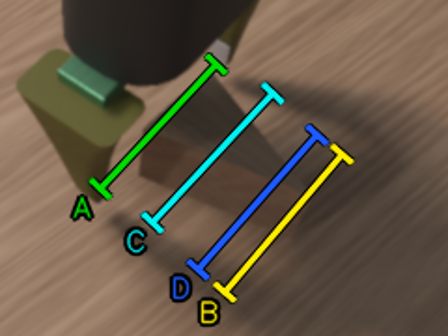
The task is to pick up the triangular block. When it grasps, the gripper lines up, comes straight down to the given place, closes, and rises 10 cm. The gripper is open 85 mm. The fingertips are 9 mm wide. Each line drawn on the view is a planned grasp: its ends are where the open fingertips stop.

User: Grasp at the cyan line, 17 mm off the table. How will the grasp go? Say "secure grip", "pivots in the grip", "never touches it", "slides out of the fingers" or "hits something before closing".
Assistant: secure grip
